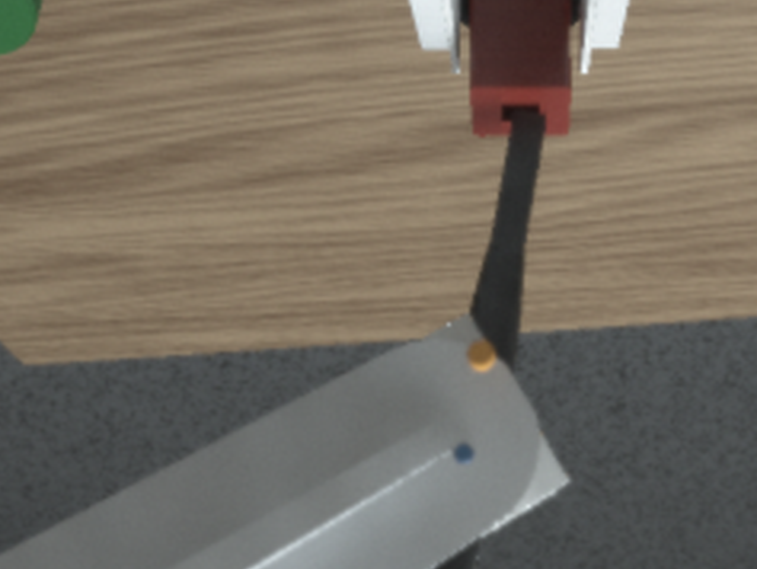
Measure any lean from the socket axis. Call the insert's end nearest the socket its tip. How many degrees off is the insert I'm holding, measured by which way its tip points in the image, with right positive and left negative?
10°
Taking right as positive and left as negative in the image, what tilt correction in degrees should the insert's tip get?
-10°
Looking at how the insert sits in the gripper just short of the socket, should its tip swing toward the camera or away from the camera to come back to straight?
Its tip should swing 6° away from the camera.
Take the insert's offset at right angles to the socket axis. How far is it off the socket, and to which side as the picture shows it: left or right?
1 mm to the right
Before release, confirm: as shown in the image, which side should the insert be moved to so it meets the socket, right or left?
Left
